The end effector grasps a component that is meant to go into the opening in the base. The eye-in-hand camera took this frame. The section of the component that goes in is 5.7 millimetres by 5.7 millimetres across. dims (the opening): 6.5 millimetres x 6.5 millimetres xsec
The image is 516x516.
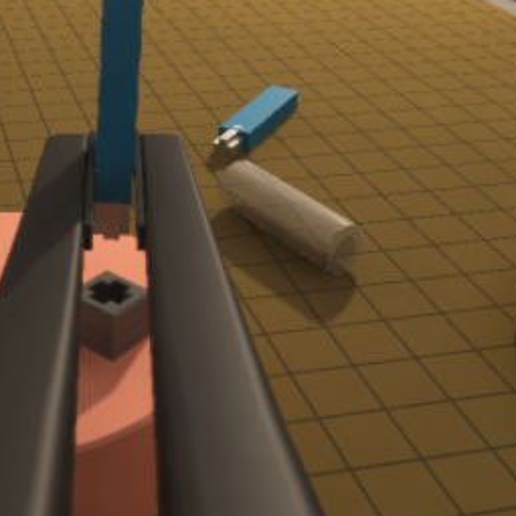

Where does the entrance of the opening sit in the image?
[109, 291]
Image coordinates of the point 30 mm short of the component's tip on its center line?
[120, 47]
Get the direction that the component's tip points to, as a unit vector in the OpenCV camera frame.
[-0.03, 0.95, 0.32]
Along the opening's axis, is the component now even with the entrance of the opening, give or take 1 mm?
no
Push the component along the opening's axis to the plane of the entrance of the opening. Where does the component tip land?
[110, 282]
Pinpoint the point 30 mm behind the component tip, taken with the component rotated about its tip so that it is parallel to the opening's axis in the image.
[113, 49]
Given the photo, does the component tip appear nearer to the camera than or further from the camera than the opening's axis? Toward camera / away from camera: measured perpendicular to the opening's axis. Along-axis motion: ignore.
further
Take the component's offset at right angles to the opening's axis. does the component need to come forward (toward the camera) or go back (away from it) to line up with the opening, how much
forward, 3 mm
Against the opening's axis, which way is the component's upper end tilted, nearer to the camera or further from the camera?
further
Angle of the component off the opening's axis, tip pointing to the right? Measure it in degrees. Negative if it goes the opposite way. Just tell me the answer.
-2
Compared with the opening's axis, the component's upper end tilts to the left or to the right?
right
